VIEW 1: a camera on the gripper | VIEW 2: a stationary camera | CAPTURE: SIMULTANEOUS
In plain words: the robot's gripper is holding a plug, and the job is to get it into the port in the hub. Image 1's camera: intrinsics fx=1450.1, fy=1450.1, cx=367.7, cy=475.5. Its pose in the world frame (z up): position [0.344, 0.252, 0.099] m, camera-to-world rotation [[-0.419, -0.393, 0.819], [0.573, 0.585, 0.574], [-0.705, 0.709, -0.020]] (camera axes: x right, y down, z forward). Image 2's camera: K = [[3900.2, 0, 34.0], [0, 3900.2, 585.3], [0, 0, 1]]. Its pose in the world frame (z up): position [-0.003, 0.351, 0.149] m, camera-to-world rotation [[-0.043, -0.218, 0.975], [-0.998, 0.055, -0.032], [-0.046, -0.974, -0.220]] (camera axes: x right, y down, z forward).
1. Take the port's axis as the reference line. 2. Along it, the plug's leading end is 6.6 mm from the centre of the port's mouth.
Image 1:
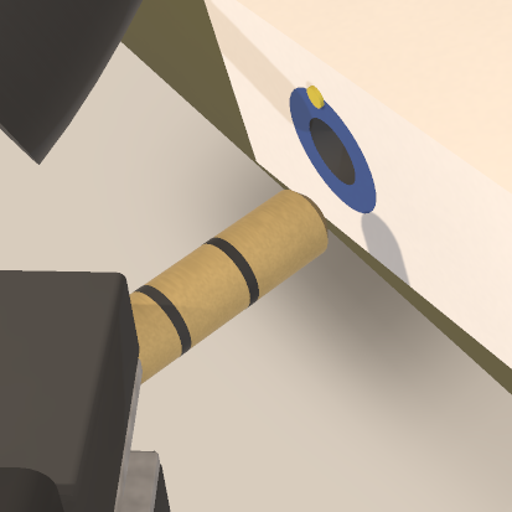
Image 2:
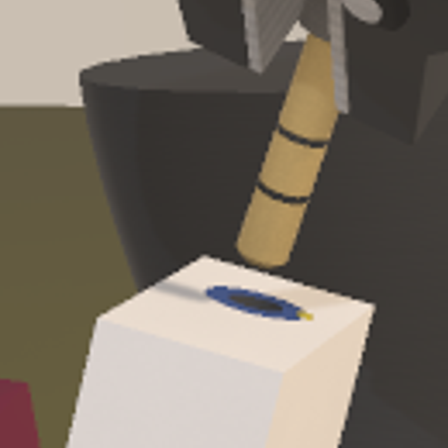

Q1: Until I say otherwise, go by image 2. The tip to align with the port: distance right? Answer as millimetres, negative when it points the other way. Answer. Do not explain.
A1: +0.8
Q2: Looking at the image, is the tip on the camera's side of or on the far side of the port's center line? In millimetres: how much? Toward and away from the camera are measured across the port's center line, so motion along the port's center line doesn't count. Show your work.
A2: Image 2: tip at [259, 259], port at [255, 303]
Image 1: tip at [309, 216], port at [332, 151]
Let g be the gap along the axis, d the offset away from image 2's camera, and s the offset to the right in image 2
s ≈ -0.8 mm
In image 2 it looks 5.2 mm out along the axis: 0.98 g + 0.21 d = 5.2
In image 1 it looks 3.6 mm across the axis (down is positive): -0.5 d - 0.86 s = 3.6
Solving: g = 6.6 mm, d = -5.8 mm
Answer: 5.8 mm to the camera's side
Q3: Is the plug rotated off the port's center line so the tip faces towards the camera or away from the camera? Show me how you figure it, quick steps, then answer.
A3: If it were straight, the plug would be seen about 78° from end-on
It's seen about 68° from end-on
Its rear end leans 78 - 68 = 10° towards the camera, so its tip points away from the camera
Answer: Away
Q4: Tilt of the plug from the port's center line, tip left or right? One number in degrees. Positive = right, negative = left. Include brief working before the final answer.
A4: Tip at [259, 259]
20 mm back along its center line: [311, 108]
If it were straight, that would be at [299, 96]
The difference has a component of 14.0 px right
At about 8.55 px/mm, that's 14.0 / 8.55 = 1.6 mm
Its rear end leans asin(1.6 / 20) = 5° that way, so its tip points left
Answer: -5
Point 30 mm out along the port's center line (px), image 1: [50, 332]
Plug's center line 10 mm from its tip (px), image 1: [223, 277]
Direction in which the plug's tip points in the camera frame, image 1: [0.69, -0.58, 0.43]
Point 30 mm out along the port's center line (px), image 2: [315, 62]
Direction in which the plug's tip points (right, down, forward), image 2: [-0.27, 0.84, 0.47]
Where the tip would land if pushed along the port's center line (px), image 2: [246, 311]
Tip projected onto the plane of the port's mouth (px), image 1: [369, 177]
